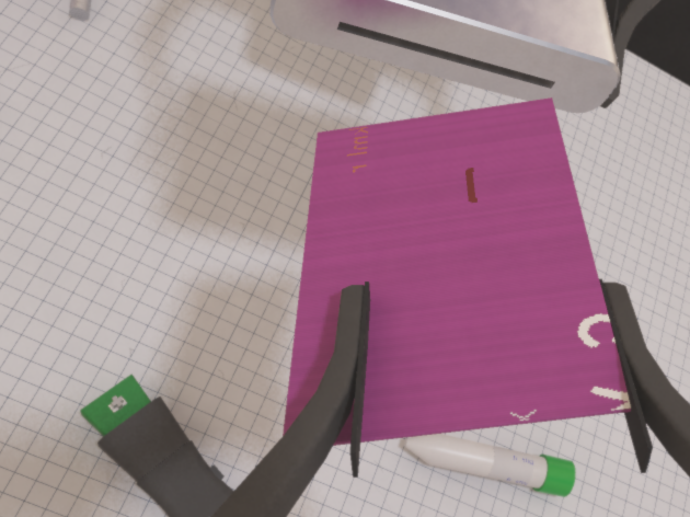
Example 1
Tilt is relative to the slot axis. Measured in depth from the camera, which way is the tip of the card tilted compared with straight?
Away from the camera

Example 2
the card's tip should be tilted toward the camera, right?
yes

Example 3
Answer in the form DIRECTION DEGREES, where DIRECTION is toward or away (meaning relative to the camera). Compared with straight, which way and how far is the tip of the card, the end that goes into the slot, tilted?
away 13

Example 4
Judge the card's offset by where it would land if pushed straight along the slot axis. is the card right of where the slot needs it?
no

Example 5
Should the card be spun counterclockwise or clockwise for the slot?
Clockwise

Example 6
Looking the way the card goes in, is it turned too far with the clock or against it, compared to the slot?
Against it

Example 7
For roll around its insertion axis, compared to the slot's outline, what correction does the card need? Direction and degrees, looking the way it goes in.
Clockwise 29°

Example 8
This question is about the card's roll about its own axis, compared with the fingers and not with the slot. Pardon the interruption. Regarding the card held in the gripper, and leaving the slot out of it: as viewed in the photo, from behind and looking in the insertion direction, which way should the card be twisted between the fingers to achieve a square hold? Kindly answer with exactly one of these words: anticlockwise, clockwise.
clockwise

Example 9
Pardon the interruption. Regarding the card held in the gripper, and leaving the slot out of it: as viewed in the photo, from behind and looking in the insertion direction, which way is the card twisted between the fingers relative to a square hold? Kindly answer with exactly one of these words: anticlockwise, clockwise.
anticlockwise

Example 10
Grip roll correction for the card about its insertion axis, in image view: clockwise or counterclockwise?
clockwise
